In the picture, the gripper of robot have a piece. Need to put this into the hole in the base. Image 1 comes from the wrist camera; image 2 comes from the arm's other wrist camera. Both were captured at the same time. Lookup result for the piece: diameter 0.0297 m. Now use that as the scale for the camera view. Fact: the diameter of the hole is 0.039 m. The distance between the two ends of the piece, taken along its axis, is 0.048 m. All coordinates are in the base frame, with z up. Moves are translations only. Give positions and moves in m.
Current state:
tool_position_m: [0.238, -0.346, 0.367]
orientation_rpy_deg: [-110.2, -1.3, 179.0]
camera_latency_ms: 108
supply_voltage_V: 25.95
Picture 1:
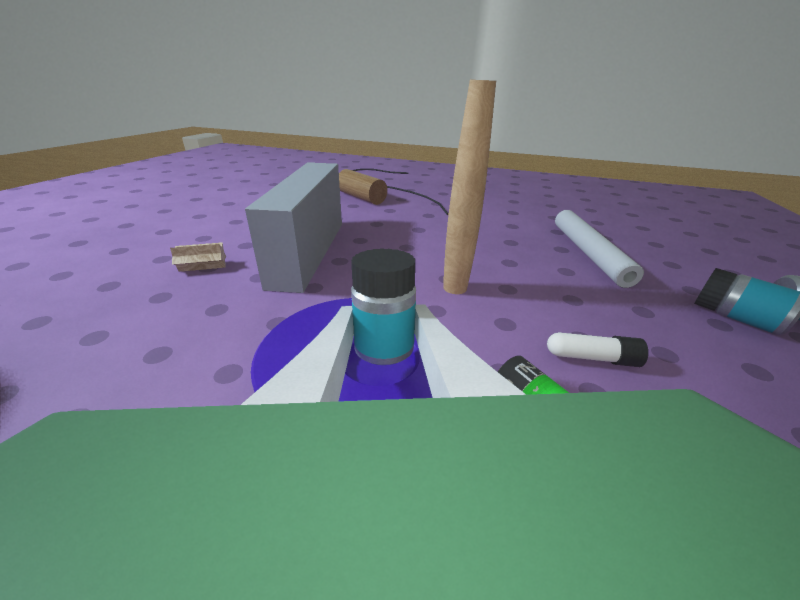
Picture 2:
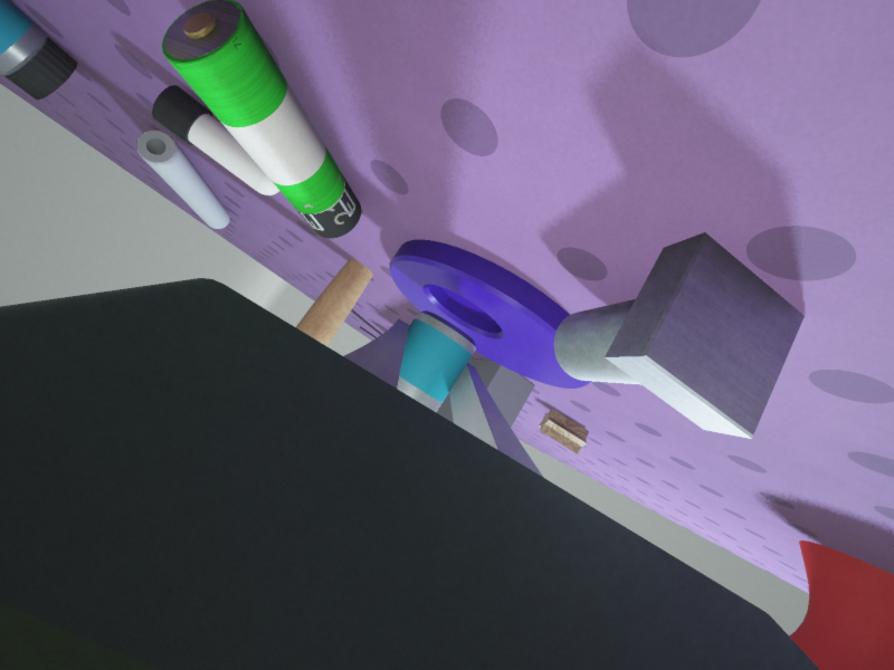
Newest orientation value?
[-110.2, -1.3, 179.0]
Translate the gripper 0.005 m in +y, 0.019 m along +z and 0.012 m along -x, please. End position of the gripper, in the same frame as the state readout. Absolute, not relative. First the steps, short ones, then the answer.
Now at [0.238, -0.346, 0.367]
Move by [-0.012, 0.005, 0.019]
x: 0.238 - 0.012 = 0.226
y: -0.346 + 0.005 = -0.341
z: 0.367 + 0.019 = 0.386
Answer: [0.226, -0.341, 0.386]
